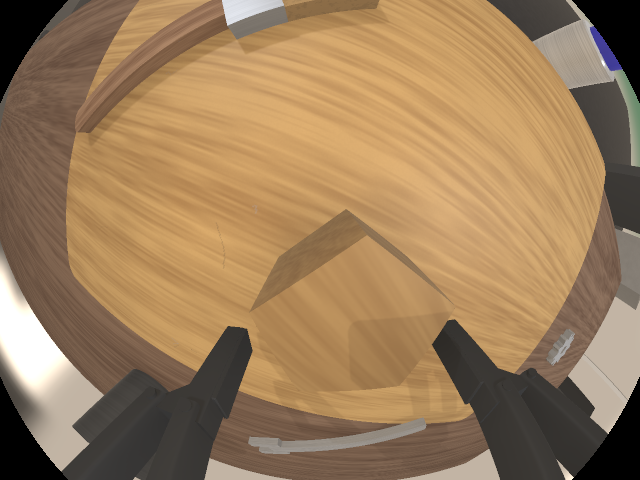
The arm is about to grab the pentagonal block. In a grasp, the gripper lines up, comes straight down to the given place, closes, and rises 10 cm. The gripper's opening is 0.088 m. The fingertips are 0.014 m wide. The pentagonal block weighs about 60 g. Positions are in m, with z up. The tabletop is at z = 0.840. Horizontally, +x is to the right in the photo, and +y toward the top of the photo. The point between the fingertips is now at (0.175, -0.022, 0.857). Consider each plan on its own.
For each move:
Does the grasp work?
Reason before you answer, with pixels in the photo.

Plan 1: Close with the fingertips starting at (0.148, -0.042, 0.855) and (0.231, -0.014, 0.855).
Open fingertips: (289, 367) and (457, 316)
Their height above the table: 0.015 m
Way in: clear.
The fingers overlap it by 0.028 m from their tips.
They only catch its edge, so the first finger pushes it aside.
Answer: No.

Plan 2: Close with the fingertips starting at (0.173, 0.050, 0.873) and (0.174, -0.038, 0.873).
Open fingertips: (357, 166) and (344, 391)
Their height above the table: 0.033 m
Way in: clear.
The fingers overlap it by 0.011 m from their tips.
Width at the pads: 0.055 m
Once gripped, the pads press on it head-on.
Weight: about 60 g
Center of mass: (349, 302), 0.004 m horizontally from the middle of where it's gripped
The pads can hold that.
Answer: Yes.

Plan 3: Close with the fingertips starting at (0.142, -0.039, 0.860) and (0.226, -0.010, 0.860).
Open fingertips: (276, 369) and (455, 316)
Their height above the table: 0.020 m
Way in: clear.
The fingers overlap it by 0.024 m from their tips.
They meet a corner or a slope.
That's too steep for friction to hold.
Answer: No.

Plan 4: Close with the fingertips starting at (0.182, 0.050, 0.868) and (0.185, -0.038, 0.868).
Open fingertips: (383, 169) and (367, 380)
Their height above the table: 0.028 m
Way in: clear.
The fingers overlap it by 0.016 m from their tips.
Width at the pads: 0.054 m
Once gripped, the pads press on it about 20° from head-on.
Weight: about 60 g
Center of mass: (349, 302), 0.009 m horizontally from the middle of where it's gripped
The pads can hold that.
Answer: Yes.

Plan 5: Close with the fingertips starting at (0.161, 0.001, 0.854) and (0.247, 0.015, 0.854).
Open fingertips: (313, 295) and (494, 259)
Their height above the table: 0.014 m
Way in: a finger hits the pentagonal block at (312, 362).
Answer: No.

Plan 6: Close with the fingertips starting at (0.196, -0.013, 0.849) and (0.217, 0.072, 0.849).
Open fingertips: (389, 315) and (449, 126)
Their height above the table: 0.009 m
Way in: a finger hits the pentagonal block at (395, 370).
Answer: No.
